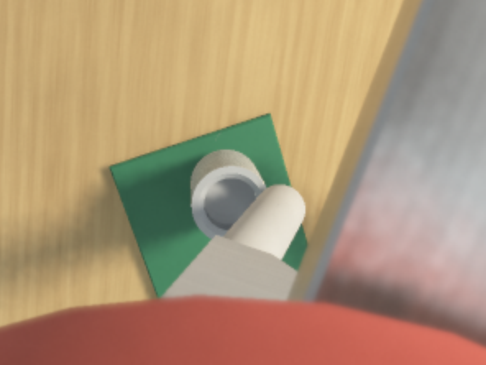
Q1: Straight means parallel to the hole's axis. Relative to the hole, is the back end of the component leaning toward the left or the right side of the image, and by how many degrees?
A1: Toward the left side, 17 degrees
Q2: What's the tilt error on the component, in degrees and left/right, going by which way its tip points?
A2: 17° right
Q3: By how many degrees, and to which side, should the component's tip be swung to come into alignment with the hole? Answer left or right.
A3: 17 degrees, left
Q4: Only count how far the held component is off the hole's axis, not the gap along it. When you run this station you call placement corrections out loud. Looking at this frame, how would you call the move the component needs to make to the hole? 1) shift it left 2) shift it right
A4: 1
